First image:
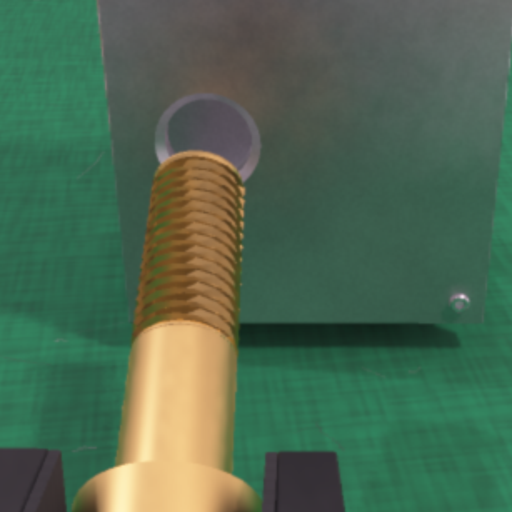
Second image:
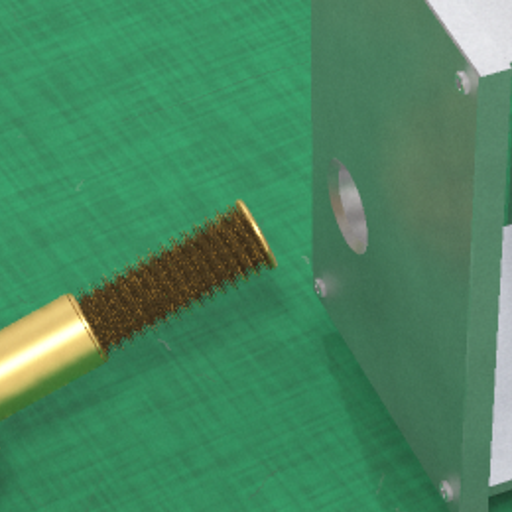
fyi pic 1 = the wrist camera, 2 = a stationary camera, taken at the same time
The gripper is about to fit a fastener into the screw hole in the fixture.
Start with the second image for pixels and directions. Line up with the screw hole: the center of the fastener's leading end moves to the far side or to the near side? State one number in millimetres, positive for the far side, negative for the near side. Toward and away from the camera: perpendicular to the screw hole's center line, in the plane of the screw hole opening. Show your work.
The second image: tip at (259, 232), screw hole at (347, 206)
The first image: tip at (198, 184), screw hole at (207, 144)
Let g be the gap along the axis, d the offset away from the second image's camera, and s the offset downward in the second image
s ≈ 0.0 mm
In the second image it looks 18.1 mm out along the axis: 0.95 g + 0.3 d = 18.1
In the first image it looks 7.0 mm out along the axis: 0.37 g + 0.8 d + 0.47 s = 7.0
Solving: g = 19.1 mm, d = -0.1 mm
So: 0.1

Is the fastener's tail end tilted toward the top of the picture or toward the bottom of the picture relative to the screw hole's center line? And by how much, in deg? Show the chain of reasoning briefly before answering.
Tip at (259, 232)
50 mm back along its center line: (36, 355)
If it were straight, that would be at (19, 303)
The difference has a component of 55.6 px toward the bottom of the picture
At about 5.18 px/mm, that's 55.6 / 5.18 = 10.7 mm
Its tail end leans asin(10.7 / 50) = 12° that way, so its tip points toward the top of the picture
So: Down, 12°

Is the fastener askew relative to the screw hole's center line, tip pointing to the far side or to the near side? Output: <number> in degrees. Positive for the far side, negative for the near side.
-12

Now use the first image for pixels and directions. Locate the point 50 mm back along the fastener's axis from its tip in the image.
(178, 419)

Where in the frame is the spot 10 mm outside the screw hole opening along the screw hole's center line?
(203, 164)

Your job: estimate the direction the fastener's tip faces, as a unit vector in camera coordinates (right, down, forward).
[-0.04, -0.75, 0.66]

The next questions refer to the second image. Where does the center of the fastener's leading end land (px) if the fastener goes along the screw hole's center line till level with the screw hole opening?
(347, 206)

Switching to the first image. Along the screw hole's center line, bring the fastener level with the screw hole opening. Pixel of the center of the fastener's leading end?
(207, 144)

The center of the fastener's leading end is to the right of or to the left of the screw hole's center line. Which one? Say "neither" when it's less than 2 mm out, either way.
neither

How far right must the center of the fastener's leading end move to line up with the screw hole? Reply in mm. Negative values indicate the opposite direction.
0.0
